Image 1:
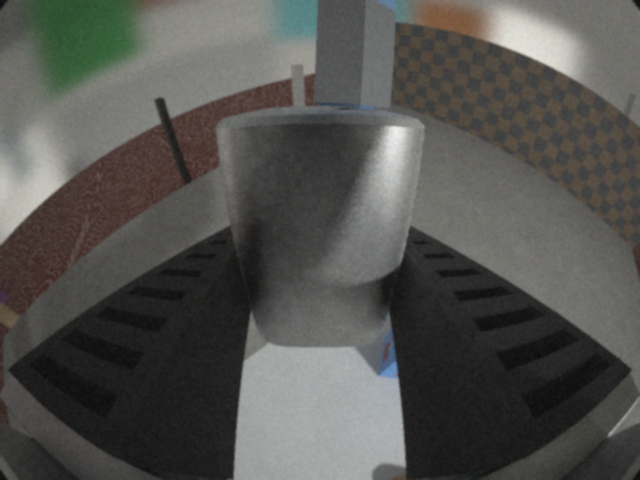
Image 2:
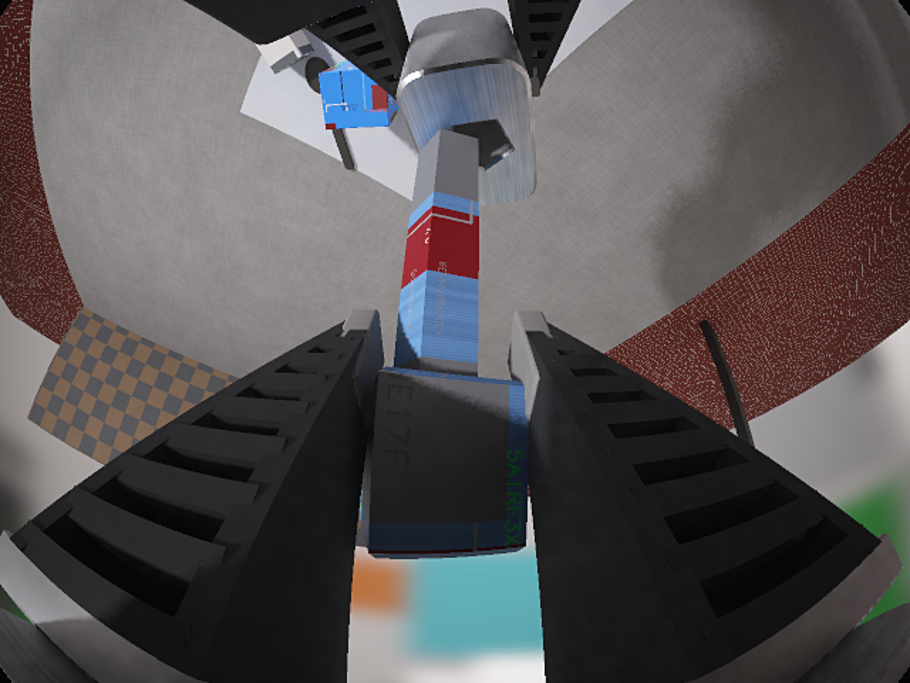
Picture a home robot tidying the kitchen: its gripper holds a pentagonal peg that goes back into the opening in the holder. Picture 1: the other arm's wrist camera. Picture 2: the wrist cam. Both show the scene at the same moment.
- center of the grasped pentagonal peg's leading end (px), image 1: [350, 107]
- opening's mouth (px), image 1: [315, 108]
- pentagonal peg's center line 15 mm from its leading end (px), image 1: [353, 38]
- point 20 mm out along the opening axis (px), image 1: [315, 17]
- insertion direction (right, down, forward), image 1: [0.00, 0.84, 0.54]
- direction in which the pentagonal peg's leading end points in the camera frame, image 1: [-0.04, 0.84, 0.53]
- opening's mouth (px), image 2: [479, 145]
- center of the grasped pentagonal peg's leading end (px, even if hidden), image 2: [451, 150]
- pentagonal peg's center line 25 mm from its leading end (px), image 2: [446, 226]
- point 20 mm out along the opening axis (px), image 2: [483, 202]
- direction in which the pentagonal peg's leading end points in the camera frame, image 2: [0.03, -0.94, 0.33]
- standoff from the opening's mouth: 0.0 cm
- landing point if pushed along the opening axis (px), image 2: [451, 149]
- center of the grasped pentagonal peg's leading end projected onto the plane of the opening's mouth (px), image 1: [350, 109]
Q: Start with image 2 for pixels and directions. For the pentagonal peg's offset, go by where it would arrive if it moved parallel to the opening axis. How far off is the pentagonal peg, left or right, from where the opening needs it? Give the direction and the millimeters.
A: 7 mm left
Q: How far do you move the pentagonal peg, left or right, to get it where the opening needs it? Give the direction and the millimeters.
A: 7 mm right
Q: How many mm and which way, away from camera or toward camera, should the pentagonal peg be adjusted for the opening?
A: 1 mm toward the camera.
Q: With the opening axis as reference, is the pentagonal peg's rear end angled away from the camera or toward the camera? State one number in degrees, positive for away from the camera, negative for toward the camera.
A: 1
